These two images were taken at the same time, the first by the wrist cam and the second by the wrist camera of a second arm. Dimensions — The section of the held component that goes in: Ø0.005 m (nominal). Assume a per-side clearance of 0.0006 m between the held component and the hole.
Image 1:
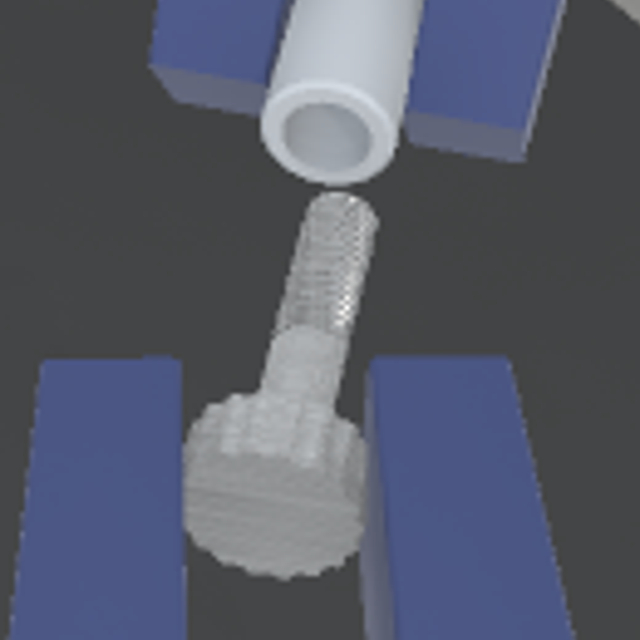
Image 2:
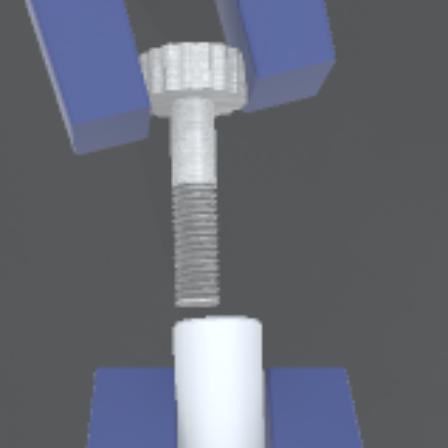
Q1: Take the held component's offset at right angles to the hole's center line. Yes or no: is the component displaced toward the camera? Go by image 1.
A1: No

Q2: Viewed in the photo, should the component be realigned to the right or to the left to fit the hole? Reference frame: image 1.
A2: Left

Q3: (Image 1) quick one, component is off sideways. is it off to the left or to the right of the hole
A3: to the right

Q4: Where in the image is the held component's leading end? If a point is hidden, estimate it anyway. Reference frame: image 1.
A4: [341, 217]

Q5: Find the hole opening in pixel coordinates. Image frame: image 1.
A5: [326, 137]

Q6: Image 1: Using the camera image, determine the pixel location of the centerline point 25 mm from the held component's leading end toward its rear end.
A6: [273, 492]

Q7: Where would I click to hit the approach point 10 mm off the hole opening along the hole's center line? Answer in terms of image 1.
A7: [300, 238]

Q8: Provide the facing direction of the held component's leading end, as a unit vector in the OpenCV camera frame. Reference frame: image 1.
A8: [0.22, -0.74, 0.64]

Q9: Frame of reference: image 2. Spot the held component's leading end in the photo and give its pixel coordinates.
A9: [197, 304]

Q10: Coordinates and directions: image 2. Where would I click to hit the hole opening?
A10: [217, 322]

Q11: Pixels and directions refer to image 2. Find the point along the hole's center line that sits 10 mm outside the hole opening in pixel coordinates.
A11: [214, 227]

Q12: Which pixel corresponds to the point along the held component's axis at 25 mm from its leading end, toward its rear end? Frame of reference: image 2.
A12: [191, 76]

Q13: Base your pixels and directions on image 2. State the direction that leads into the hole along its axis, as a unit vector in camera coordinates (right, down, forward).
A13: [0.03, 1.00, -0.04]

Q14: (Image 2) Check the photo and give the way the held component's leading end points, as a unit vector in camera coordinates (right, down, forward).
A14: [0.03, 1.00, -0.04]

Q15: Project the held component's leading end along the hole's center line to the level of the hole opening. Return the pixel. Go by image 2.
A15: [198, 328]

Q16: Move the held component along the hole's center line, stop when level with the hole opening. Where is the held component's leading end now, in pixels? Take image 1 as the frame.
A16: [347, 192]
